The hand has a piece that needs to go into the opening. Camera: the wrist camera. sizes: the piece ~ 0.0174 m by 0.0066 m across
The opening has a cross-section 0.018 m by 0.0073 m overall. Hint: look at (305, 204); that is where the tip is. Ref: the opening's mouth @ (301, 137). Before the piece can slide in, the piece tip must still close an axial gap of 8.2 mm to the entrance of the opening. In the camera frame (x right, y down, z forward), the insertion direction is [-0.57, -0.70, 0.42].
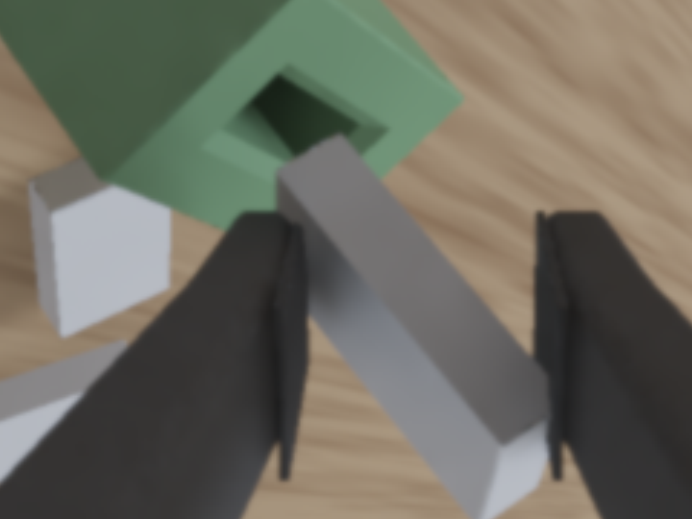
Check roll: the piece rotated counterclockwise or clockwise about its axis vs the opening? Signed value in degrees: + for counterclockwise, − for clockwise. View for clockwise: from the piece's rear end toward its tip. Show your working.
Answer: Across its tip, its midline runs from (274, 223) to (336, 186)
Matched to the opening, that would run from (279, 230) to (331, 178)
So it's rolled about 32° clockwise
So: -32
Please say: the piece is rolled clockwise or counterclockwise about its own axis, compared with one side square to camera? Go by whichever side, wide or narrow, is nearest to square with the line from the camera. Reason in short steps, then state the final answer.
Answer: Across its tip, its midline runs from (274, 223) to (336, 186)
Square to the camera, that would run from (276, 228) to (334, 181)
So it's rolled about 20° clockwise
So: Clockwise
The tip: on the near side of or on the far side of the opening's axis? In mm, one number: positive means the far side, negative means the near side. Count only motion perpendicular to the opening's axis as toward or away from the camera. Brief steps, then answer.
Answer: Tip at (305, 204), opening at (301, 137)
Gap along the axis ≈ 8.2 mm
Pushed straight in, it lands at (256, 141)
Its miss has a component of 24.9 px to the near side
Scale that way ≈ 5.56 px/mm
Offset = 24.9 / 5.56 = 4.5 mm
So: -4.5
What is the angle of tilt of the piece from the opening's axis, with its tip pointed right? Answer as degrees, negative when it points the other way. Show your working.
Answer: Tip at (305, 204)
30 mm back along its center line: (519, 465)
If it were straight, that would be at (508, 468)
The difference has a component of 11.0 px right
At about 12.49 px/mm, that's 11.0 / 12.49 = 0.9 mm
Its rear end leans asin(0.9 / 30) = 2° that way, so its tip points left
So: -2
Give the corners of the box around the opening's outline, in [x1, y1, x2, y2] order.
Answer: [224, 82, 370, 187]
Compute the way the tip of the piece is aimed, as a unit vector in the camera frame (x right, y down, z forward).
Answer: [-0.60, -0.70, 0.38]
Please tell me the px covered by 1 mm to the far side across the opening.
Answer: 5.4
